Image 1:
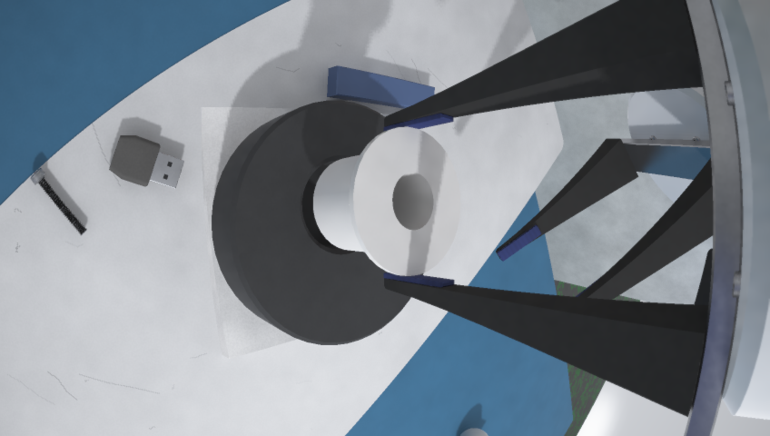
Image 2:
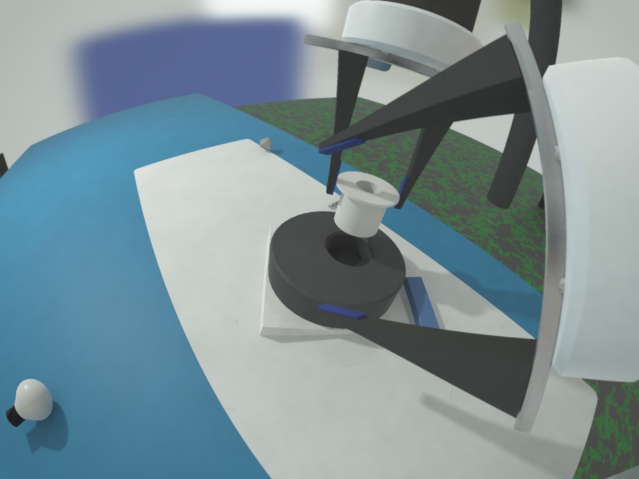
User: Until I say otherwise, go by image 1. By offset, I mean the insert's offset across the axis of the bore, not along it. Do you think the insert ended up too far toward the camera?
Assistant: Yes
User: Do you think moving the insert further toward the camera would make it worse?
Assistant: Yes
